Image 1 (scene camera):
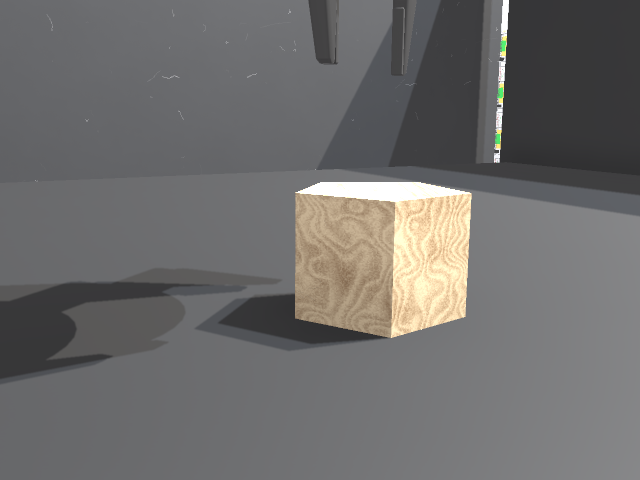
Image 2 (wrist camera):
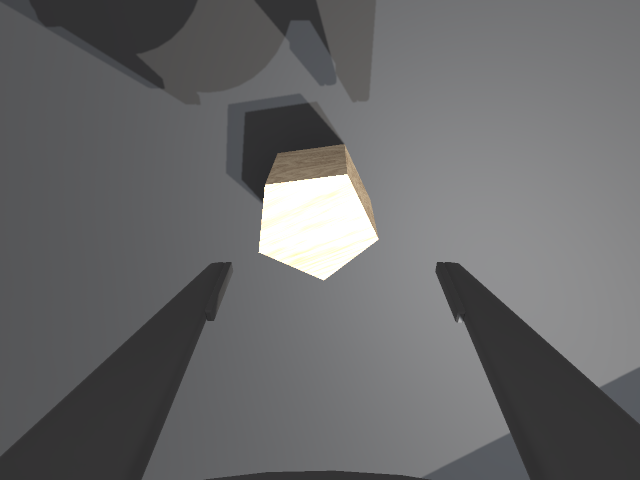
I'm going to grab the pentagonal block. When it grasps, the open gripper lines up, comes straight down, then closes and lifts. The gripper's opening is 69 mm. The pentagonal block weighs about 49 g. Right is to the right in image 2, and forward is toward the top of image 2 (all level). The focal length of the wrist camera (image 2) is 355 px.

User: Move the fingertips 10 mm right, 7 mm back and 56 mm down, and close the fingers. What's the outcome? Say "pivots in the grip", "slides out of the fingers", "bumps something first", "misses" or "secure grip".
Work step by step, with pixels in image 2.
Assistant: Open fingertips: (282, 211) and (425, 210)
Their height above the table: 23 mm
Way in: a finger hits the pentagonal block at (274, 232).
Answer: bumps something first

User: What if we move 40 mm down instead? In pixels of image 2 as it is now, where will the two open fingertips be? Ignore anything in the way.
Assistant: (254, 211) and (412, 211)

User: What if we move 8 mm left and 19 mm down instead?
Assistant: (224, 237) and (403, 236)

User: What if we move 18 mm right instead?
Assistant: (283, 267) and (488, 267)

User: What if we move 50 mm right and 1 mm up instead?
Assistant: (379, 270) and (588, 270)

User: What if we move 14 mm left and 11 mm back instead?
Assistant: (199, 290) and (391, 291)

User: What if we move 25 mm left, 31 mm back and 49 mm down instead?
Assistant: (215, 258) and (351, 258)

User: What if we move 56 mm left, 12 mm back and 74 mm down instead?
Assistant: (164, 200) and (291, 199)

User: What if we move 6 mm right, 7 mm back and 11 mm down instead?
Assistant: (257, 265) and (440, 265)
